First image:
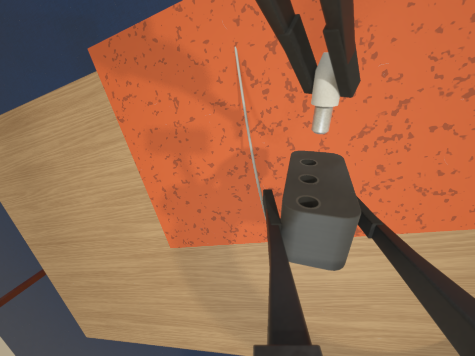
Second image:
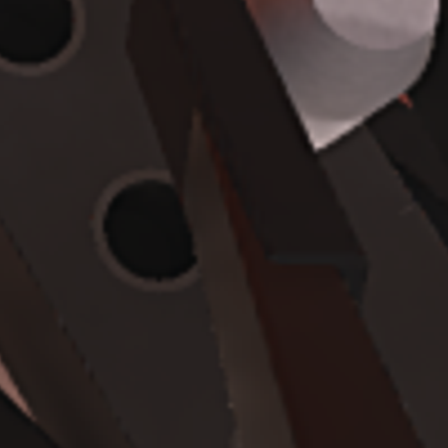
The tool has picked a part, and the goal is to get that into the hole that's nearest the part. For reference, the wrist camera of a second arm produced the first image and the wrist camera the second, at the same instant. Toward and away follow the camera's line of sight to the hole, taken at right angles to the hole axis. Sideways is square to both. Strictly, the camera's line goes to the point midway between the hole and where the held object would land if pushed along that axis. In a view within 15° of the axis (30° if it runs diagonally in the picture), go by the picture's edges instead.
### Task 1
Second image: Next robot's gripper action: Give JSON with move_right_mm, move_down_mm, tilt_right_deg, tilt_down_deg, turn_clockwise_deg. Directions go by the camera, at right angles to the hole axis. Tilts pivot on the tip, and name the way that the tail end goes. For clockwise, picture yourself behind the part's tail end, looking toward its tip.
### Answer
{"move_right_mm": -0.1, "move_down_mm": 4.2, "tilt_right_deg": -1, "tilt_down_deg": -1, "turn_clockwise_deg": 0}
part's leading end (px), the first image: (319,132)
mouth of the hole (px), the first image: (308,179)
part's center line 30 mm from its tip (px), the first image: (330,66)
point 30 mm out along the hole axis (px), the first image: (316,125)
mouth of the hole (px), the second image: (154,230)
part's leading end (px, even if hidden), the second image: (223,117)
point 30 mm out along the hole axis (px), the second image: (241,156)
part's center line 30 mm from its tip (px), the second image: (346,12)
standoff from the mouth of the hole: 2.5 cm
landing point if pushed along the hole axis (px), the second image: (152,184)
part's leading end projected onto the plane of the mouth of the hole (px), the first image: (312,176)

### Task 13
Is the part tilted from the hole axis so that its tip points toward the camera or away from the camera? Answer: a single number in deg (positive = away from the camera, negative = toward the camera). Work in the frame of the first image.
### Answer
1
